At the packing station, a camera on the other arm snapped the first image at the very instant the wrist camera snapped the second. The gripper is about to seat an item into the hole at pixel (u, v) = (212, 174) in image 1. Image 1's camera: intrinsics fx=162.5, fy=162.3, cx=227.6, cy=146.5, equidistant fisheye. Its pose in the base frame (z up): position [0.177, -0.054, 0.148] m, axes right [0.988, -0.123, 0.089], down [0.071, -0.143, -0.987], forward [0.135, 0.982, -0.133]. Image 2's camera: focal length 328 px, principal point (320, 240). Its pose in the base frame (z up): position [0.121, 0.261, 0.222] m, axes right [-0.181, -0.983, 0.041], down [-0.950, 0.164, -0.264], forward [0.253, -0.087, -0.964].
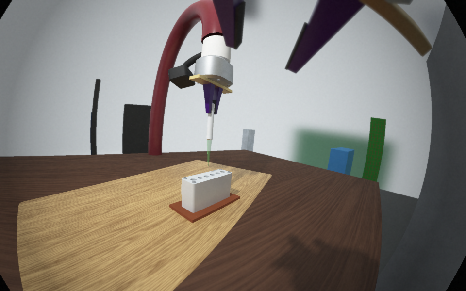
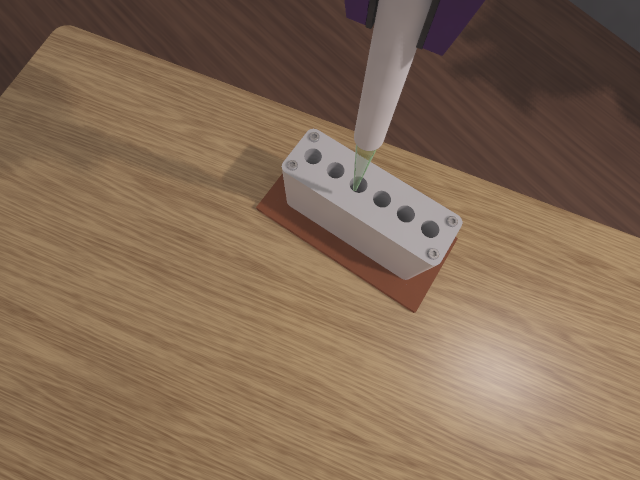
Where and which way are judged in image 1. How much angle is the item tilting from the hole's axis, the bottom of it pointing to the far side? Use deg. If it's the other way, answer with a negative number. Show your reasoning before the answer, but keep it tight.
If it were straight, the item would be seen about 75° from end-on
It's seen about 78° from end-on
Its back end leans 78 - 75 = 3° to the far side, so its bottom points to the near side
Answer: -3
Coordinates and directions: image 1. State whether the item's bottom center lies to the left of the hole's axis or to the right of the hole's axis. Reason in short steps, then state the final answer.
Bottom at (208, 166), hole at (212, 174)
Gap along the axis ≈ 13.5 mm
Pushed straight in, it lands at (207, 173)
Its miss has a component of 4.7 px left
Scale that way ≈ 0.56 px/mm
Offset = 4.7 / 0.56 = 8.4 mm
Answer: left
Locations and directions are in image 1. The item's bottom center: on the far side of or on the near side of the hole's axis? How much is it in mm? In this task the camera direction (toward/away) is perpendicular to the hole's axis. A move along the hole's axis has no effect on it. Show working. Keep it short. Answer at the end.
Image 1: bottom at (208, 166), hole at (212, 174)
Image 2: bottom at (354, 189), hole at (358, 184)
Let g be the gap along the axis, d the offset away from image 1's camera, and s the offset to the right in image 1
s ≈ -8.3 mm
In image 1 it looks 14.5 mm out along the axis: 0.95 g + 0.31 d = 14.5
In image 2 it looks -0.9 mm across the axis (right is positive): -0.88 d - 0.47 s = -0.9
Solving: g = 13.5 mm, d = 5.5 mm
Answer: 5.5 mm to the far side
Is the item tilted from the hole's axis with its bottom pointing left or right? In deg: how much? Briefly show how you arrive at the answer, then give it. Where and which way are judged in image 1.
Bottom at (208, 166)
50 mm back along its center line: (209, 138)
If it were straight, that would be at (210, 138)
The difference has a component of 0.8 px left
At about 0.57 px/mm, that's 0.8 / 0.57 = 1.4 mm
Its back end leans asin(1.4 / 50) = 2° that way, so its bottom points right
Answer: 2° right
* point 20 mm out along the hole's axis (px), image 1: (213, 163)
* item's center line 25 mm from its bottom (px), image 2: (360, 166)
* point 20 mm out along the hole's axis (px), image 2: (364, 166)
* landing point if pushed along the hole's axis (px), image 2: (351, 199)
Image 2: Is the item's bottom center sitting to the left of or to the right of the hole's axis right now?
left
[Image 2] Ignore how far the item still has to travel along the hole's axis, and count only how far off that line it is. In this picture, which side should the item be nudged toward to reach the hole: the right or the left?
It should be nudged toward the right.
